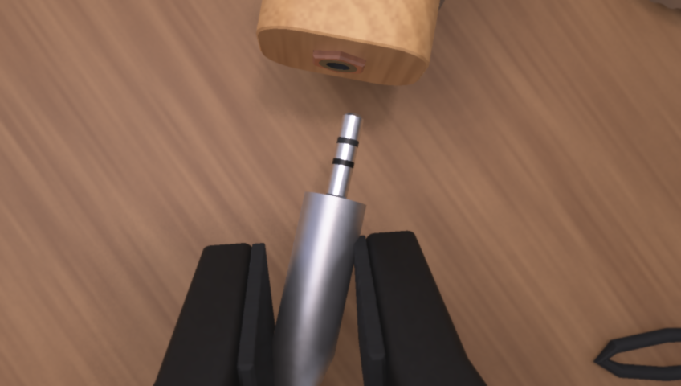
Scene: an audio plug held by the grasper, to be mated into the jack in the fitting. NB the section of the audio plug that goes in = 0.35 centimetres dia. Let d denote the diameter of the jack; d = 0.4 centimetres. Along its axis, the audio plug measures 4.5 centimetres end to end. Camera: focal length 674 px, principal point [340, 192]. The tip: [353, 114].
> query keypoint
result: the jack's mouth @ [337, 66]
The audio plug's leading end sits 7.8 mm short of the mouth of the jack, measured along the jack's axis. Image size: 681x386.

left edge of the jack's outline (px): [326, 63]
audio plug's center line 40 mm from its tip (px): [300, 359]
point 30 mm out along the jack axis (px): [305, 245]
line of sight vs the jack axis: 76 deg
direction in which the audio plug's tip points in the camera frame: [0.21, -0.97, 0.07]
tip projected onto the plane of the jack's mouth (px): [362, 67]
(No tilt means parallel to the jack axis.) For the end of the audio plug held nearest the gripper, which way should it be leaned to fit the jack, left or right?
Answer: right
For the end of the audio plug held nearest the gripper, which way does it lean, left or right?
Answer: left
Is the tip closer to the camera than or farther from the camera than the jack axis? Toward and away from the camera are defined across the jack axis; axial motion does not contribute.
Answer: closer
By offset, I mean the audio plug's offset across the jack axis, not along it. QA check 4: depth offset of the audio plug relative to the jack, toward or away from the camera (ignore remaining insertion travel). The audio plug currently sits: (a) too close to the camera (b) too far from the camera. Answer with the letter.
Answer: a
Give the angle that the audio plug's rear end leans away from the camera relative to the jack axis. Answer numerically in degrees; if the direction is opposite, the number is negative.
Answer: 0
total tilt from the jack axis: 2 deg
